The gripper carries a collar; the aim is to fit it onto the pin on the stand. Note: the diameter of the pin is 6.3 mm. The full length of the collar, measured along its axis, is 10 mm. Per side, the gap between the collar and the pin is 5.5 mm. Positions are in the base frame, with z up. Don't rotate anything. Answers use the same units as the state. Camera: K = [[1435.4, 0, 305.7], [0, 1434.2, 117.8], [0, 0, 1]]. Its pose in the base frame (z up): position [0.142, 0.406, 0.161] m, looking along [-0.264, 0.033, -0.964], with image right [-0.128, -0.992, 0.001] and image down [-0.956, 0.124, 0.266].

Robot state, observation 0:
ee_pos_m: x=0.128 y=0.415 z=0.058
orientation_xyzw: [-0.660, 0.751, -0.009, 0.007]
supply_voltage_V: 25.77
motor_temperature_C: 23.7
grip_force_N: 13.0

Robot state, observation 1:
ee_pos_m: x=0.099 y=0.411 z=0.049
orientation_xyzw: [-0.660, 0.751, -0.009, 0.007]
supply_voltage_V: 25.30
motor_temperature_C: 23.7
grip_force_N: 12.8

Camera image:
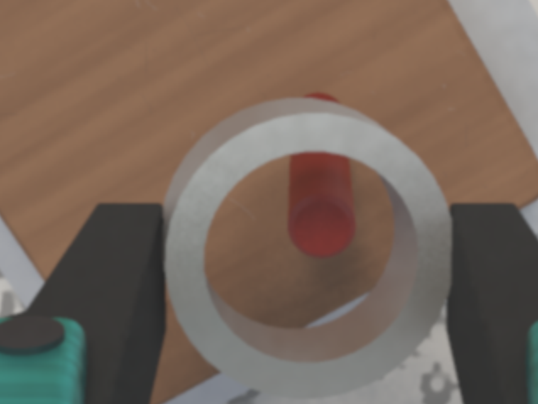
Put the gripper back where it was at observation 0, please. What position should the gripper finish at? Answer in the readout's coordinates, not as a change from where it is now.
x=0.128 y=0.415 z=0.058
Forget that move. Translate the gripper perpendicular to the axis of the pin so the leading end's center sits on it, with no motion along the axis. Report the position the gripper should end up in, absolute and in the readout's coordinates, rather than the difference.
x=0.096 y=0.409 z=0.049
